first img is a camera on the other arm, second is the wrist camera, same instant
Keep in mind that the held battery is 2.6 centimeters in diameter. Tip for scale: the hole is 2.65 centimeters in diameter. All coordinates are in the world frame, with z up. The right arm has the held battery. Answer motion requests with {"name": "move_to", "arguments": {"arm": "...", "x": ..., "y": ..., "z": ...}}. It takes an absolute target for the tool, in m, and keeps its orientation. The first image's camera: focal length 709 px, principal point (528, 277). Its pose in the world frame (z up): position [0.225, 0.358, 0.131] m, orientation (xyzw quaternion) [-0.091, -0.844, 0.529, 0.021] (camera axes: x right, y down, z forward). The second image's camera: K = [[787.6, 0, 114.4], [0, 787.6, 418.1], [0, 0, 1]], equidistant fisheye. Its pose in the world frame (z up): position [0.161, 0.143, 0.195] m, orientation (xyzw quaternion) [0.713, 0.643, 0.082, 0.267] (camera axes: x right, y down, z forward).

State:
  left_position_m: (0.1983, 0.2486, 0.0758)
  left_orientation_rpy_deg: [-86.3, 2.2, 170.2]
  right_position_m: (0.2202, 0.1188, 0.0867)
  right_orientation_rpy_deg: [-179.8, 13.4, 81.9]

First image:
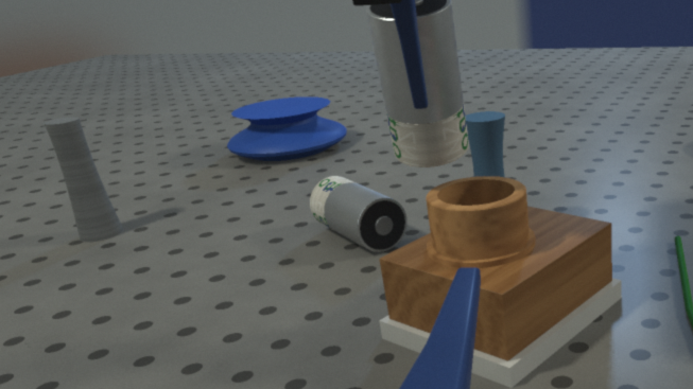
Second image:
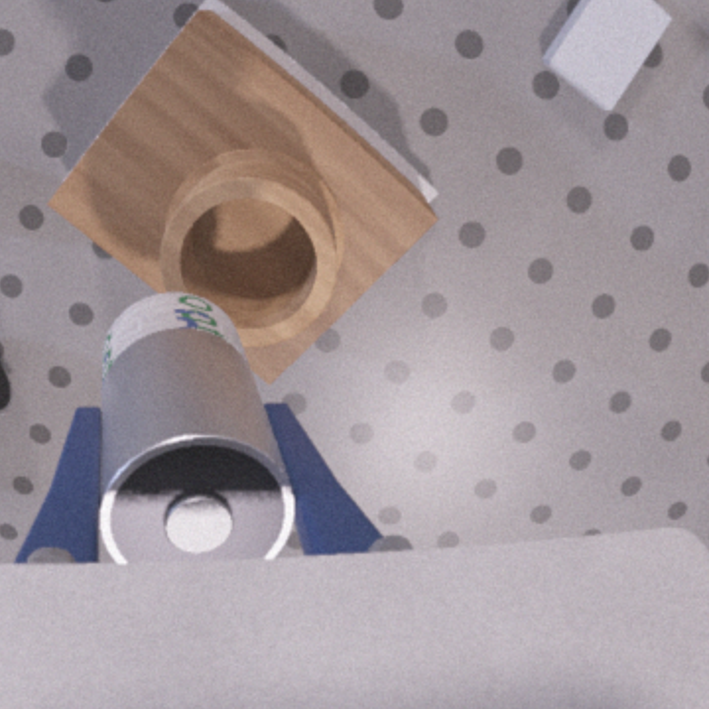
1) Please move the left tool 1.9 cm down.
{"name": "move_to", "arguments": {"arm": "left", "x": 0.1983, "y": 0.2486, "z": 0.0568}}
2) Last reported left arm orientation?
[-86.3, 2.2, 170.2]
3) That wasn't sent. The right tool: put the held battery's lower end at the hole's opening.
{"name": "move_to", "arguments": {"arm": "right", "x": 0.2074, "y": 0.1332, "z": 0.0742}}
